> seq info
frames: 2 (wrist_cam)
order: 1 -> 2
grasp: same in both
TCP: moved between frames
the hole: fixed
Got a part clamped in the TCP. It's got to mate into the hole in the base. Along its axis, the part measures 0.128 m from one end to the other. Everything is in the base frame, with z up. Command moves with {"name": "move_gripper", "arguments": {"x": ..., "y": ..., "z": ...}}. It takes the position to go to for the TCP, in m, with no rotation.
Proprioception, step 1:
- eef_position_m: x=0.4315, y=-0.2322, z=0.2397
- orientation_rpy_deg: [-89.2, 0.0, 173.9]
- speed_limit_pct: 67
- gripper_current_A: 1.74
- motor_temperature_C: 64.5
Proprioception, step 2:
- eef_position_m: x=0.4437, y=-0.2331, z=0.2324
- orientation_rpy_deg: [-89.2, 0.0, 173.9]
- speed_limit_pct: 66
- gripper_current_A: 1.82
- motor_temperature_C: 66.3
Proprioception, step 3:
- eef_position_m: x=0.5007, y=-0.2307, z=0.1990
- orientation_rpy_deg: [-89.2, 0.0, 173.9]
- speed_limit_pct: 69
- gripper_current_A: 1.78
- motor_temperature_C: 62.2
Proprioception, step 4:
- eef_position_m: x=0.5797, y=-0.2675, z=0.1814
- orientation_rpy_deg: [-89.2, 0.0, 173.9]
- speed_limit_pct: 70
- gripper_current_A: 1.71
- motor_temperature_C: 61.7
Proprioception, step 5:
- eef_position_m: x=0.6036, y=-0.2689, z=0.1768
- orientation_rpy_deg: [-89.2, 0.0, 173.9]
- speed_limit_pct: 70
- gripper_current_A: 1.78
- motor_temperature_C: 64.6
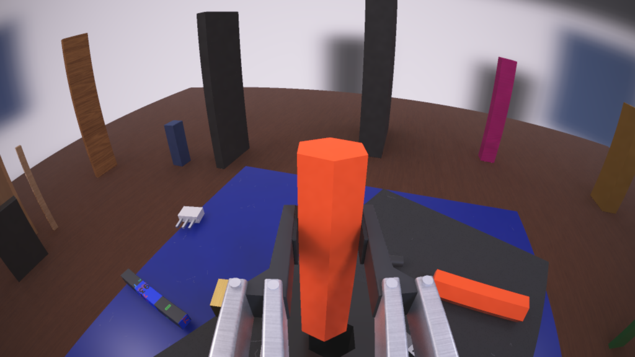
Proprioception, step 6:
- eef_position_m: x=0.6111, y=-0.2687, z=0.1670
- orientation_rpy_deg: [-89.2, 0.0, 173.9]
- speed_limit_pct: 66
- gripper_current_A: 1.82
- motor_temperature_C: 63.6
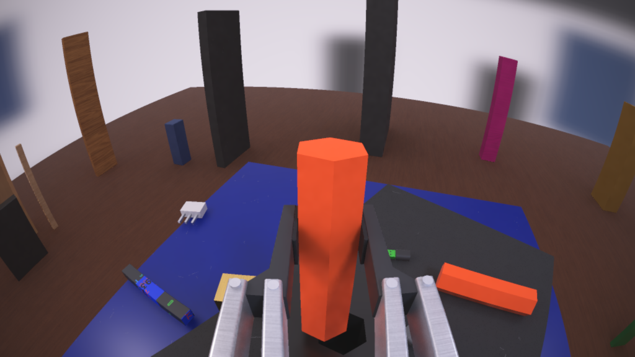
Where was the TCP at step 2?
x=0.4437, y=-0.2331, z=0.2324

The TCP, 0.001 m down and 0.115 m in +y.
{"name": "move_gripper", "arguments": {"x": 0.6111, "y": -0.1537, "z": 0.1660}}
